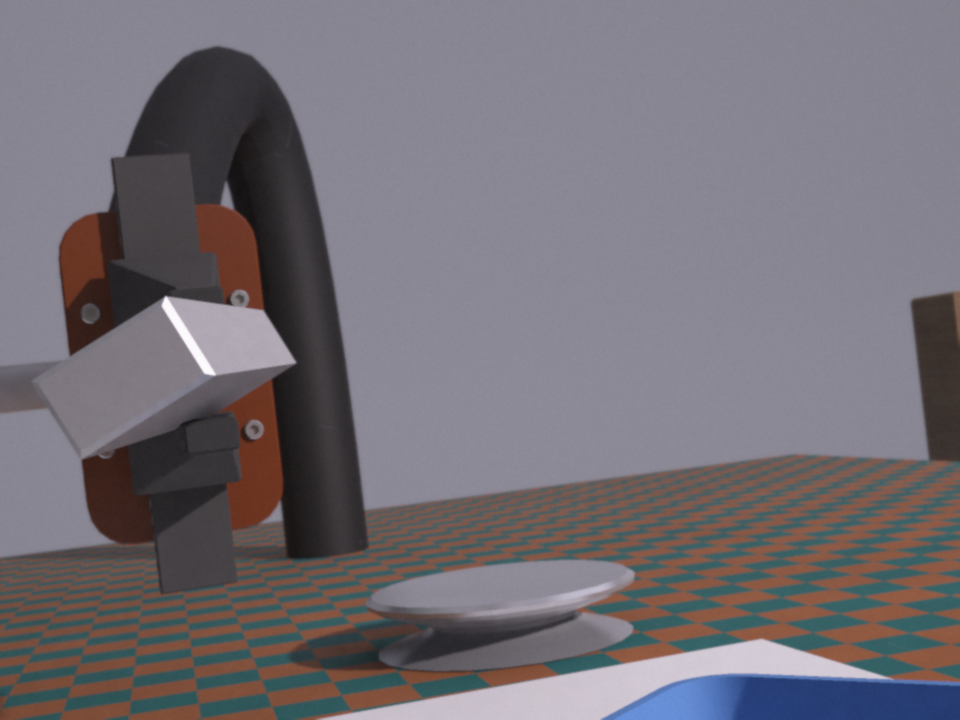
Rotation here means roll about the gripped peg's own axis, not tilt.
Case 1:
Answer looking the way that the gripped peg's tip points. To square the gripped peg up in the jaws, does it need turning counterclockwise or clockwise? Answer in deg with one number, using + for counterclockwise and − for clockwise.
26

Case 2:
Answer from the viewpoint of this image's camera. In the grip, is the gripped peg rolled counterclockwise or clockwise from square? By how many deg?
26 degrees counterclockwise

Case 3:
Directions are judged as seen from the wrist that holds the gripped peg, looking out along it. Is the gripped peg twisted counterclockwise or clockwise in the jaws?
clockwise

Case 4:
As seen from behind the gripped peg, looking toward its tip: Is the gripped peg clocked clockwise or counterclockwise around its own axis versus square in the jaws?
clockwise
